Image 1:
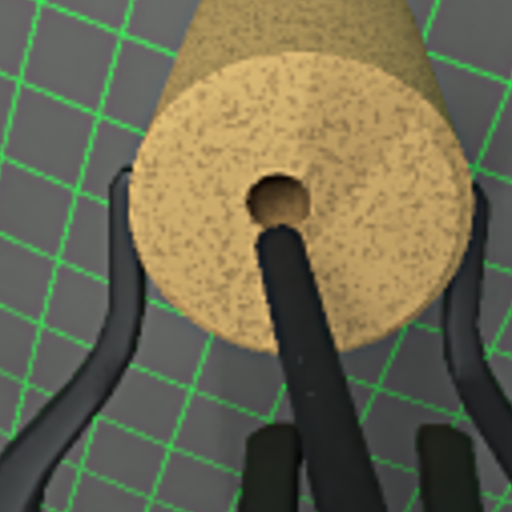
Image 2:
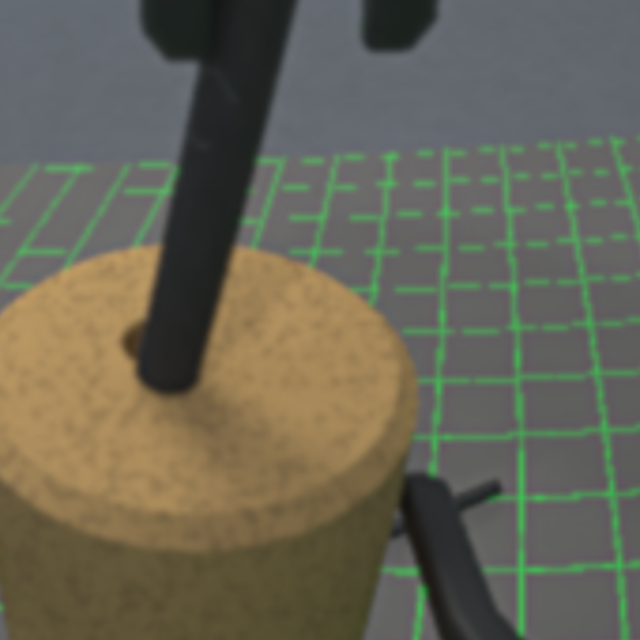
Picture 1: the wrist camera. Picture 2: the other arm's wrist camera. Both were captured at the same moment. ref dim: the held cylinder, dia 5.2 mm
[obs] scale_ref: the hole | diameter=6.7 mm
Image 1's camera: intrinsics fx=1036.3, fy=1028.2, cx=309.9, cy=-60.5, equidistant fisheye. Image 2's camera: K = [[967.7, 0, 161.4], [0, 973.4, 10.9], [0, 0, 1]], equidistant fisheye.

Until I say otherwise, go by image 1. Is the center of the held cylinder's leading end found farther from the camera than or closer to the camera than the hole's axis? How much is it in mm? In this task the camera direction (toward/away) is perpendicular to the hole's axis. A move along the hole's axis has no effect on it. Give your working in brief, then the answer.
Image 1: tip at [279, 245], hole at [279, 204]
Image 2: tip at [166, 372], hole at [163, 340]
Let g be the gap along the axis, d the offset away from image 1's camera, and s the offset to the right in image 1
s ≈ 0.3 mm
In image 1 it looks 4.4 mm out along the axis: 0.44 g + 0.9 d = 4.4
In image 2 it looks -2.5 mm out along the axis: 0.77 g - 0.64 d - 0.01 s = -2.5
Solving: g = 0.6 mm, d = 4.6 mm
Final answer: Farther, 4.6 mm
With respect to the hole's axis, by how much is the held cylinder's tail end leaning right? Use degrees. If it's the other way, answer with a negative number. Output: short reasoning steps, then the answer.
Tip at [279, 245]
30 mm back along its center line: [330, 436]
If it were straight, that would be at [269, 419]
The difference has a component of 63.4 px right
At about 12.58 px/mm, that's 63.4 / 12.58 = 5.0 mm
Its tail end leans asin(5.0 / 30) = 10° that way, so its tip points left
Final answer: 10
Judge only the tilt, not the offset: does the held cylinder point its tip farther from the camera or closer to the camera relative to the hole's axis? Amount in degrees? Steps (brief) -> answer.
Tip at [279, 245]
30 mm back along its center line: [330, 436]
If it were straight, that would be at [269, 419]
The difference has a component of 18.1 px farther from the camera
At about 9.42 px/mm, that's 18.1 / 9.42 = 1.9 mm
Its tail end leans asin(1.9 / 30) = 4° that way, so its tip points closer to the camera
Final answer: Closer, 4 deg
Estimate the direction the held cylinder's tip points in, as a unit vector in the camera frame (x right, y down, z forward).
[-0.16, -0.27, 0.95]
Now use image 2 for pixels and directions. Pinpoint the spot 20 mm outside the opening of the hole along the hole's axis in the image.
[164, 122]
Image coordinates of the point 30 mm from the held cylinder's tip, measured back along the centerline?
[249, 23]
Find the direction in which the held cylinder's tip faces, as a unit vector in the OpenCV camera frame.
[-0.17, 0.90, 0.40]
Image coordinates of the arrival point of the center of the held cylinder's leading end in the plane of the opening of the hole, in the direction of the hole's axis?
[166, 378]
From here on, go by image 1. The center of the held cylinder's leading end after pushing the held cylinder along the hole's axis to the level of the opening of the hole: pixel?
[279, 242]
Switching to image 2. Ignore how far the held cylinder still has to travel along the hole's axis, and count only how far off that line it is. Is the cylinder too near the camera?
Yes
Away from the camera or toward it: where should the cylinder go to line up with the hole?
Away from it
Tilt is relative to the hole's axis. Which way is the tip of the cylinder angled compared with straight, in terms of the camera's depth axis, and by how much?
Away from the camera, 4°
